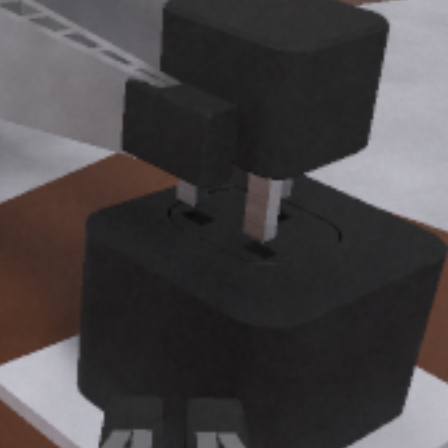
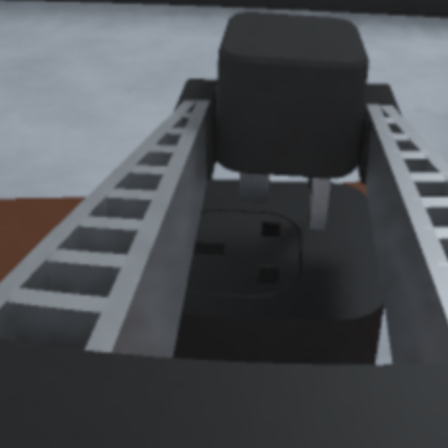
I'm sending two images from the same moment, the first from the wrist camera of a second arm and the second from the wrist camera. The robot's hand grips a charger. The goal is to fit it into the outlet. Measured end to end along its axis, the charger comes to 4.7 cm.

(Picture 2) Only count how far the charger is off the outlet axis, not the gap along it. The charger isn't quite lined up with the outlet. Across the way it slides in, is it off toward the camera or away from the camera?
away
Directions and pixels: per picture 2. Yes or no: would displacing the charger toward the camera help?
Yes
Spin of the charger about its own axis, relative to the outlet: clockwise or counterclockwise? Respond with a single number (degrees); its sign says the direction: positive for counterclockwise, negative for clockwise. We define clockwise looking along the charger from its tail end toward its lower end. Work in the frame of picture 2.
0.0
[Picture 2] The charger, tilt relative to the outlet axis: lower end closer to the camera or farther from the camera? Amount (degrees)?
0.2° farther
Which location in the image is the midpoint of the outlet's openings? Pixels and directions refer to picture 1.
(254, 223)
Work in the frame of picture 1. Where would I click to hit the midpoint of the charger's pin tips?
(251, 207)
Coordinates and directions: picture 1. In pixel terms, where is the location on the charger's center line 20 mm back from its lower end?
(261, 129)
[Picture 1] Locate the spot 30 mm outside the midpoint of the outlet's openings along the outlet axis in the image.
(271, 112)
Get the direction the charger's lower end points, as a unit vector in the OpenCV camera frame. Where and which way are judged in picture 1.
[-0.03, 0.81, 0.58]
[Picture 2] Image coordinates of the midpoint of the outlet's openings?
(234, 249)
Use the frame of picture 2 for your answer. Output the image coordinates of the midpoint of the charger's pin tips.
(280, 201)
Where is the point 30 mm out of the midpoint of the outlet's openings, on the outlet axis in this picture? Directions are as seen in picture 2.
(234, 150)
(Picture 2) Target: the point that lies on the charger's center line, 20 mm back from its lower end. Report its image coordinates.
(286, 135)
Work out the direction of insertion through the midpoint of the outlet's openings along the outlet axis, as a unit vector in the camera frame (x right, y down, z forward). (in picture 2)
[-0.01, 0.95, 0.31]
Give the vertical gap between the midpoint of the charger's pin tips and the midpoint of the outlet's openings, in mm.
11.0
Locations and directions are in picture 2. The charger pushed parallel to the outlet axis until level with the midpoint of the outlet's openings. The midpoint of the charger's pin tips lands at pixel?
(279, 234)
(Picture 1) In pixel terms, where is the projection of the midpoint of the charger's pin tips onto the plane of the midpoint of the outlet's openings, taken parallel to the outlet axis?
(245, 248)
